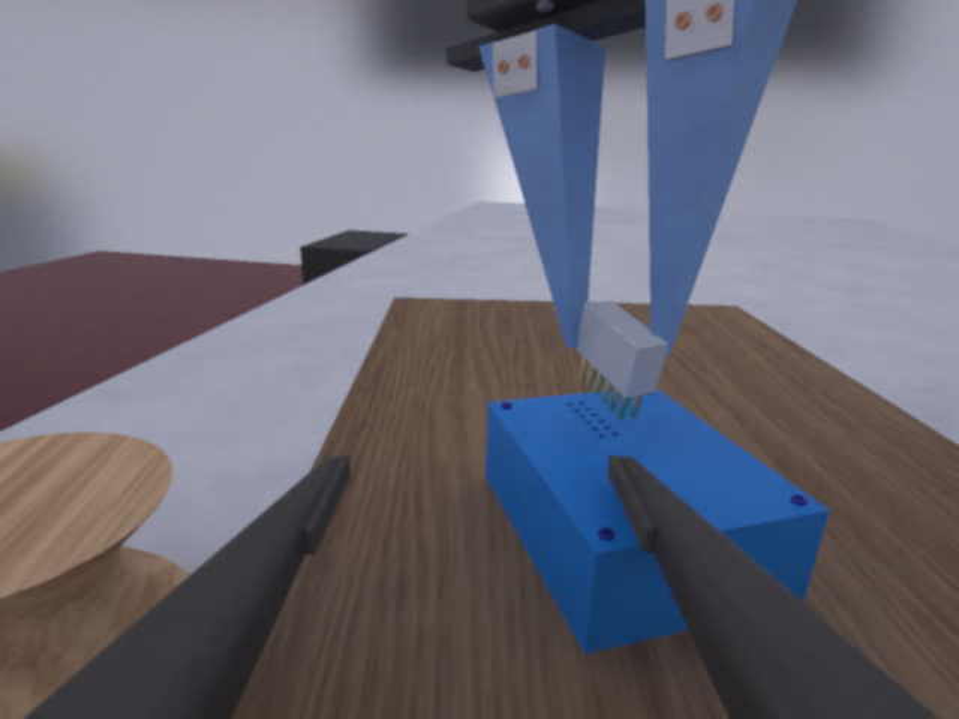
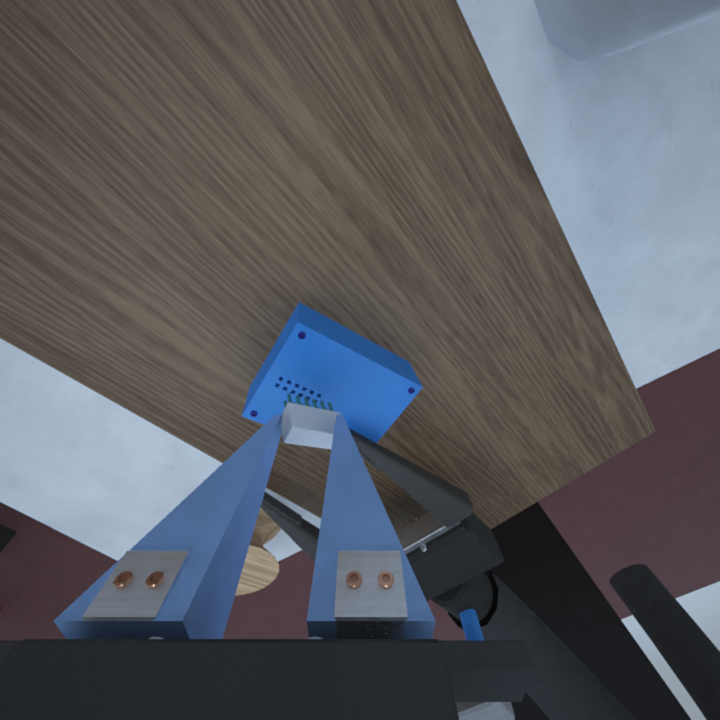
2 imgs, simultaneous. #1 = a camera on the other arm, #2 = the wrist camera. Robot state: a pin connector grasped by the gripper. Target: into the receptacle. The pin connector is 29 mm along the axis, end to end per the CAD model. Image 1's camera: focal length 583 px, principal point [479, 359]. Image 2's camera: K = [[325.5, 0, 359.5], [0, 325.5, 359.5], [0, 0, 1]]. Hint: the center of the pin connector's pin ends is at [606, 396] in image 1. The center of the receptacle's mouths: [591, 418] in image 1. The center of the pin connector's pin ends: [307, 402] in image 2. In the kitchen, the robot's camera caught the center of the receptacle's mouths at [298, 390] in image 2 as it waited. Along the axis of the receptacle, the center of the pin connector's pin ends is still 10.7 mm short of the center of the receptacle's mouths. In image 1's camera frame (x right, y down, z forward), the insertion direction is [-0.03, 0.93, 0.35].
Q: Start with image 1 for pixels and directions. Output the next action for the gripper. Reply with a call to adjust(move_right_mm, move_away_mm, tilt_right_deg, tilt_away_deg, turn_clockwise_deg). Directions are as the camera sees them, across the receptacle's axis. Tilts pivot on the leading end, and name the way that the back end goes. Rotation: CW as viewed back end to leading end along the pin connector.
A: adjust(-4.2, 3.5, -6, 9, 6)

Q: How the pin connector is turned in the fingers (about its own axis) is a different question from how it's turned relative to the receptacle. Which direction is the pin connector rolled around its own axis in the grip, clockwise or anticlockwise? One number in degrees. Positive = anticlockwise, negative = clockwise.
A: -29
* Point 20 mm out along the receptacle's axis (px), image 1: [597, 366]
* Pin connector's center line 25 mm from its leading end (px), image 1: [621, 333]
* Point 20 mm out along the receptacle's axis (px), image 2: [297, 411]
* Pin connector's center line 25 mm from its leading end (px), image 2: [315, 433]
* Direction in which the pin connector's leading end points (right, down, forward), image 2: [-0.29, -0.54, 0.79]
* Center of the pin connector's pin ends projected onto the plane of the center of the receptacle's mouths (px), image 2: [307, 391]
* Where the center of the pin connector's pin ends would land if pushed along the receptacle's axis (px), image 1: [603, 424]
